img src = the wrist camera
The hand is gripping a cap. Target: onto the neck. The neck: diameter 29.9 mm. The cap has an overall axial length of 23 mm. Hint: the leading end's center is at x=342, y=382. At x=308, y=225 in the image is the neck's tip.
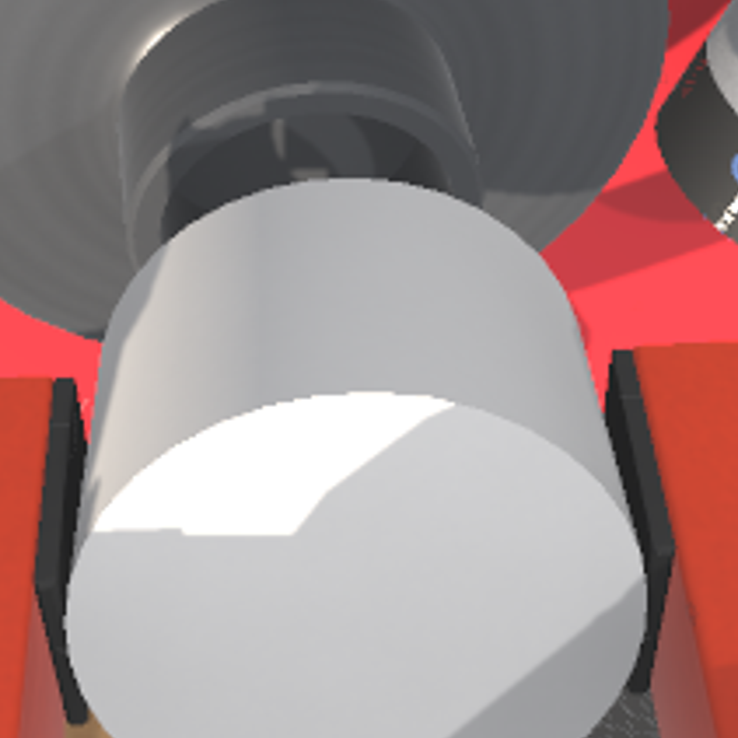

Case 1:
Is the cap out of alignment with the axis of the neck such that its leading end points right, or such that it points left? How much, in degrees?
5° right

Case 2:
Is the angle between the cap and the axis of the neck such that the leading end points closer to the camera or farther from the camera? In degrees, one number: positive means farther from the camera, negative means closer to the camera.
12

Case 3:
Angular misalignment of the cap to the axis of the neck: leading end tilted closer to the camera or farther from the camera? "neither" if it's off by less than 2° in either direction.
Farther

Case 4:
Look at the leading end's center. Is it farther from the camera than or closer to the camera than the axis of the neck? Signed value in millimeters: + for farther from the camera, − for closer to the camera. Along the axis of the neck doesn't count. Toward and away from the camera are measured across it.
-1

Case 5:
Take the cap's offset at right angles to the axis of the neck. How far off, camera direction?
1 mm too close to the camera.

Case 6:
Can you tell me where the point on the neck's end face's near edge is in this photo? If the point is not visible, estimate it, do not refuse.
x=283, y=97

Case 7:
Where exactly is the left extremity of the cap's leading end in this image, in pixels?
x=104, y=419

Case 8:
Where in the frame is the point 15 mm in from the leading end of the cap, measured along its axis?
x=351, y=529

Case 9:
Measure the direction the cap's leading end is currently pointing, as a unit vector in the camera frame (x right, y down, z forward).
[-0.04, -0.42, 0.91]

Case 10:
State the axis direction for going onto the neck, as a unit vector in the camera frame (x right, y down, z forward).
[-0.16, -0.58, 0.80]

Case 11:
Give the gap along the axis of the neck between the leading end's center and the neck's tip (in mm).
17

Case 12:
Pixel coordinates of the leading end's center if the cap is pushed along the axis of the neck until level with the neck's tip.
x=309, y=217

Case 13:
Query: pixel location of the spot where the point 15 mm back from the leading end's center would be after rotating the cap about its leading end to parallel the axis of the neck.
x=377, y=558
